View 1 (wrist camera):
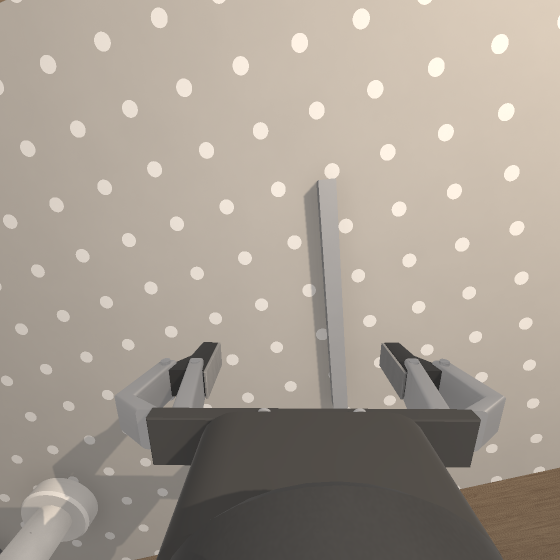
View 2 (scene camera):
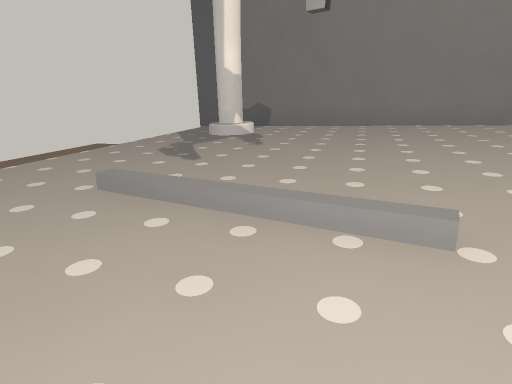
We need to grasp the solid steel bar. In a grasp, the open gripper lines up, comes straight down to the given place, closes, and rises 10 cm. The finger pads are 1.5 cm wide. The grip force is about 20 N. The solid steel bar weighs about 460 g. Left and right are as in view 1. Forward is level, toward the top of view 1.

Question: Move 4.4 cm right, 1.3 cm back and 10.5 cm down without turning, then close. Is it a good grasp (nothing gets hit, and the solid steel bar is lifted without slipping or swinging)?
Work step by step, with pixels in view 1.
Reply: Open fingertips: [290, 310] and [385, 310]
Their height above the table: 2.4 cm
Way in: clear.
Between the pads: nothing. They close 0.9 cm short of it.
Answer: No.

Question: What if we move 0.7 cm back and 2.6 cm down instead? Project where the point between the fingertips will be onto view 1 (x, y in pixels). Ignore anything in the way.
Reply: [297, 342]

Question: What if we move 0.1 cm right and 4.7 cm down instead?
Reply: [298, 321]
